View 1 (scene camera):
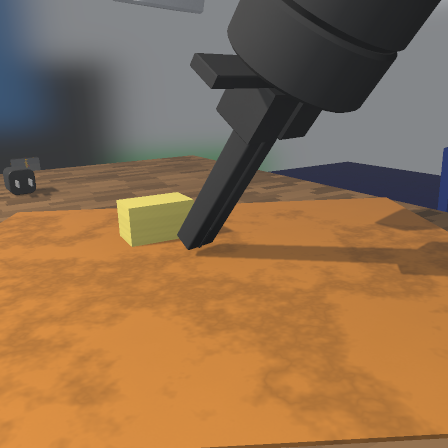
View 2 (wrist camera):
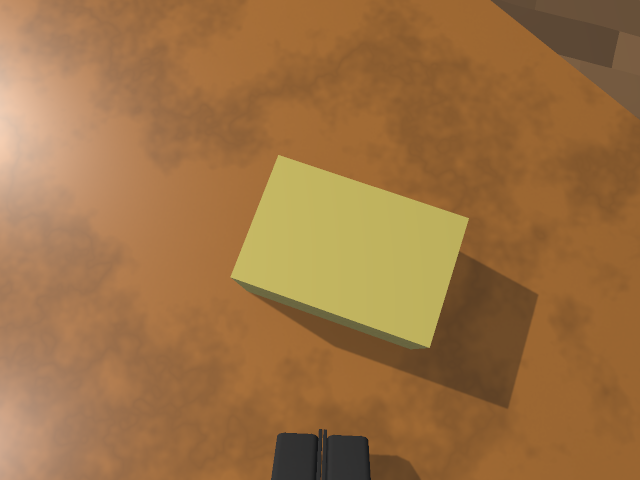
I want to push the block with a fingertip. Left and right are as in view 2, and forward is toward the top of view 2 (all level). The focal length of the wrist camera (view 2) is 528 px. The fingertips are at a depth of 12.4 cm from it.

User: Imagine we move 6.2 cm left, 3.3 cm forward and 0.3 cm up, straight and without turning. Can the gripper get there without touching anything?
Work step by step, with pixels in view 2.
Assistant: Path of the gripper's tip: (322, 449) to (67, 309)
Height above the table: 0.7 cm to 1.1 cm
Nothing is in the way.
Answer: Yes.
